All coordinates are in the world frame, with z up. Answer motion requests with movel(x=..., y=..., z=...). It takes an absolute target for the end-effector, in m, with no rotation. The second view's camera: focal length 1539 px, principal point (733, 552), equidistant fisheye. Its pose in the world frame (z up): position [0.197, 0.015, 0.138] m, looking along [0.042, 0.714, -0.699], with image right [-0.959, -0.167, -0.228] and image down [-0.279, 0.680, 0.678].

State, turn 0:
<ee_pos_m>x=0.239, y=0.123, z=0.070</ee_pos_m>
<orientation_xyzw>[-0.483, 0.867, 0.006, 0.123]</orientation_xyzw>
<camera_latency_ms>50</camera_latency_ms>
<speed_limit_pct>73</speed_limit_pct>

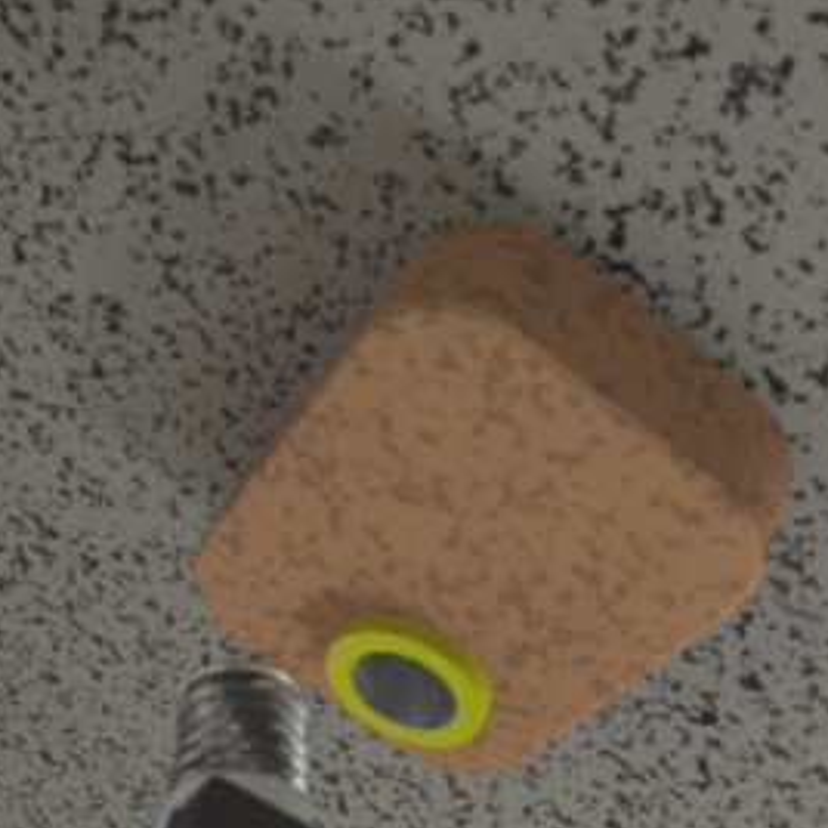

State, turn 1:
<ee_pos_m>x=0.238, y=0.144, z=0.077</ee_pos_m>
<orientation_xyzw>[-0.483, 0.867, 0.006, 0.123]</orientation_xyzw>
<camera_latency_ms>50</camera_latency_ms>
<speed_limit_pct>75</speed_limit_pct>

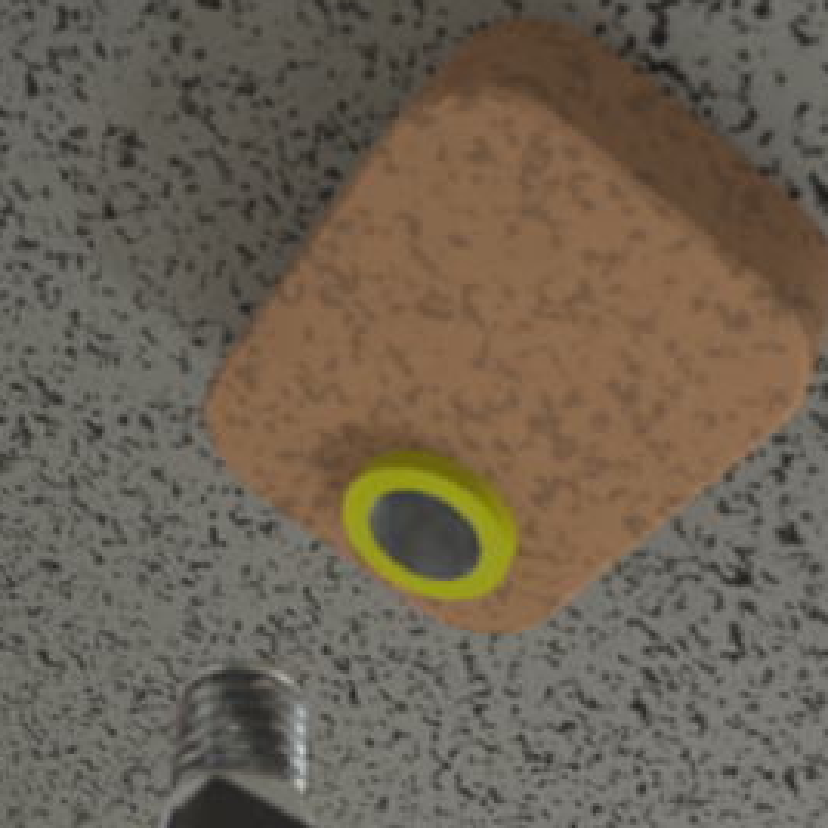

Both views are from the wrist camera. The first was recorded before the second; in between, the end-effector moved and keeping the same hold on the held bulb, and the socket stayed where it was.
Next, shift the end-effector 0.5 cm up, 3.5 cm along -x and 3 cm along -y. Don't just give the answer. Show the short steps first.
Now at x=0.238, y=0.144, z=0.077
Move by x=-0.035, y=-0.030, z=0.005
x: 0.238 - 0.035 = 0.203
y: 0.144 - 0.030 = 0.114
z: 0.077 + 0.005 = 0.082
So: movel(x=0.203, y=0.114, z=0.082)
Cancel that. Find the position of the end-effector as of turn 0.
x=0.239, y=0.123, z=0.070
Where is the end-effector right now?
x=0.238, y=0.144, z=0.077
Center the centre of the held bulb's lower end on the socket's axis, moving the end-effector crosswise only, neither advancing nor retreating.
movel(x=0.230, y=0.148, z=0.077)
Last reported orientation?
[-0.483, 0.867, 0.006, 0.123]
